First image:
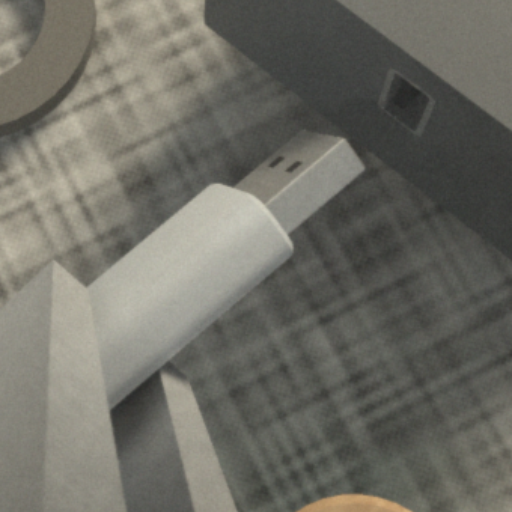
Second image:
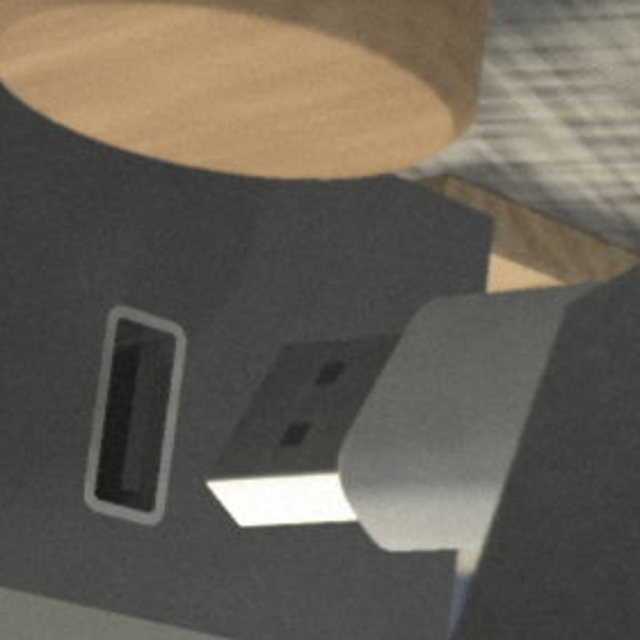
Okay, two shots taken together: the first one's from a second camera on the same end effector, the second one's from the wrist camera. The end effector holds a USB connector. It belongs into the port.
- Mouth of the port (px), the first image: x=405, y=102
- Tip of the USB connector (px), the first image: x=334, y=148
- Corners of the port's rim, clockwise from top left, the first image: x=395, y=71, x=430, y=97, x=415, y=132, x=383, y=107
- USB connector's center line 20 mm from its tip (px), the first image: x=199, y=261
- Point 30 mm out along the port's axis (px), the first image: x=238, y=300
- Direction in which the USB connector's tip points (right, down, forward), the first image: [0.77, -0.62, 0.16]
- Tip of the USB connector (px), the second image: x=261, y=434
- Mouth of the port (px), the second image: x=135, y=415
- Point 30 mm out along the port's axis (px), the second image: x=450, y=363
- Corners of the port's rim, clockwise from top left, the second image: x=117, y=315, x=177, y=335, x=153, y=515, x=92, y=498
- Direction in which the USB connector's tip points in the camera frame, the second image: [-0.86, 0.02, 0.51]
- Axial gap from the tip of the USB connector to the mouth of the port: 9.9 mm
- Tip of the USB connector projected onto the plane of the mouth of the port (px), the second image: x=165, y=448
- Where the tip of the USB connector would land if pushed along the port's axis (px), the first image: x=388, y=84
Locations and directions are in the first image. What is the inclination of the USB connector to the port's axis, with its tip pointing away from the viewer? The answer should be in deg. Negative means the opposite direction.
-1
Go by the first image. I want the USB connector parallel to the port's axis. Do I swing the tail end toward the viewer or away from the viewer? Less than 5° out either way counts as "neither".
neither
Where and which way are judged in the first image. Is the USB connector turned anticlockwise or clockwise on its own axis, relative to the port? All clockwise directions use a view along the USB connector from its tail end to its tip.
Clockwise
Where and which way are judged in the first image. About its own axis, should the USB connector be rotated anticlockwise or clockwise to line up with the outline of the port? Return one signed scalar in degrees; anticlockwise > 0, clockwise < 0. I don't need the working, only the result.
+29
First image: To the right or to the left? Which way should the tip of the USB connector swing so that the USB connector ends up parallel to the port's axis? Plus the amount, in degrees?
9° left
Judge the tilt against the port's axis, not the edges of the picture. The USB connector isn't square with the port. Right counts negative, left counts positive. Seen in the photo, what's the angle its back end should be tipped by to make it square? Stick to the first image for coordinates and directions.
-9°
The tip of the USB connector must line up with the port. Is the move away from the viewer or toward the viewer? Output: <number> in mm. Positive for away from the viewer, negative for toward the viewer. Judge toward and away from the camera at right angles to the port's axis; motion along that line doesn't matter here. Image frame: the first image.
+1.2
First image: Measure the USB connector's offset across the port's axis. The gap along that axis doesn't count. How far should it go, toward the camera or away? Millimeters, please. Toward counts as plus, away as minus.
-1.2 mm
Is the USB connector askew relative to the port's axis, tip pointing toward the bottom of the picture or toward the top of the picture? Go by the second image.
Up
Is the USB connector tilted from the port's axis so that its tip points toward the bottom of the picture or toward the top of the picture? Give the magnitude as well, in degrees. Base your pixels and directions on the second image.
3° up
